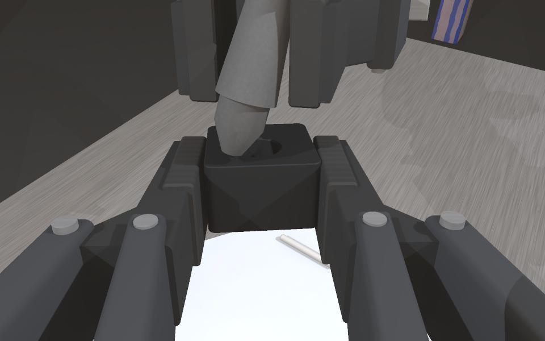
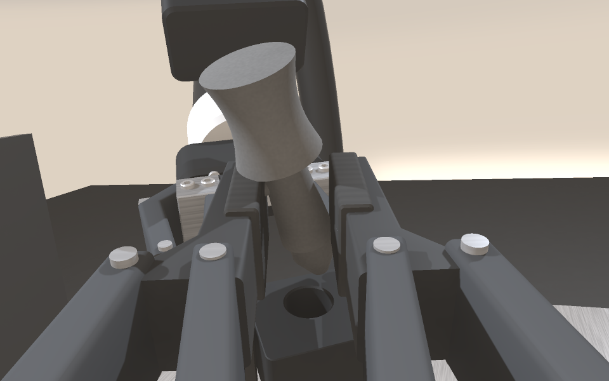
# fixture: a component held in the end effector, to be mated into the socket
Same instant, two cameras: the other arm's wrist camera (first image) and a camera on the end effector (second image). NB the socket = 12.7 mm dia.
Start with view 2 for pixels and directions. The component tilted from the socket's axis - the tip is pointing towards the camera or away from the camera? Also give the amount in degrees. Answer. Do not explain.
away, 10°
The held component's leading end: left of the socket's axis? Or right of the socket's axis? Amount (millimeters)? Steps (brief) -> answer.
Tip at (319, 268), socket at (308, 301)
Gap along the axis ≈ 2.7 mm
Pushed straight in, it lands at (320, 276)
Its miss has a component of 12.0 px right
Scale that way ≈ 3.6 px/mm
Offset = 12.0 / 3.6 = 3.3 mm
Answer: right, 3.3 mm
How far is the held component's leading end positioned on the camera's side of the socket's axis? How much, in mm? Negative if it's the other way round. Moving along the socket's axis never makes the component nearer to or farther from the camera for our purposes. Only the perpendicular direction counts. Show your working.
View 2: tip at (319, 268), socket at (308, 301)
View 1: tip at (231, 152), socket at (256, 146)
Let g be the gap along the axis, d the offset away from view 2's camera, and s the offset to the right in view 2
s ≈ 3.3 mm
In view 2 it looks 9.0 mm out along the axis: 0.77 g + 0.63 d - 0.01 s = 9.0
In view 1 it looks -1.3 mm out along the axis: 0.92 g - 0.37 d + 0.1 s = -1.3
Solving: g = 2.7 mm, d = 11.1 mm
Answer: -11.1
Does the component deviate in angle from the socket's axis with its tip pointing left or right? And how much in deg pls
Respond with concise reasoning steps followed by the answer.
Tip at (319, 268)
50 mm back along its center line: (266, 118)
If it were straight, that would be at (317, 96)
The difference has a component of 50.7 px left
At about 4.27 px/mm, that's 50.7 / 4.27 = 11.9 mm
Its rear end leans asin(11.9 / 50) = 14° that way, so its tip points right
Answer: right, 14°
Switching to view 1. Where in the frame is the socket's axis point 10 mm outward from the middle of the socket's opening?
(255, 110)
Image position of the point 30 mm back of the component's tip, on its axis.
(264, 27)
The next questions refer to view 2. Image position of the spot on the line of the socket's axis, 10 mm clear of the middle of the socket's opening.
(307, 270)
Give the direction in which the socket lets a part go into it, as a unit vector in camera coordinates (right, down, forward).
[0.03, 0.89, 0.45]
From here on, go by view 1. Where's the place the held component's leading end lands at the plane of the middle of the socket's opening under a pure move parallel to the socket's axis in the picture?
(232, 162)
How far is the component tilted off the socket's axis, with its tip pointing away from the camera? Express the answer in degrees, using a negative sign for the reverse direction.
-6
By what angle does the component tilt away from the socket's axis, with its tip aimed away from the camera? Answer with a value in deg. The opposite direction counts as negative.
-6
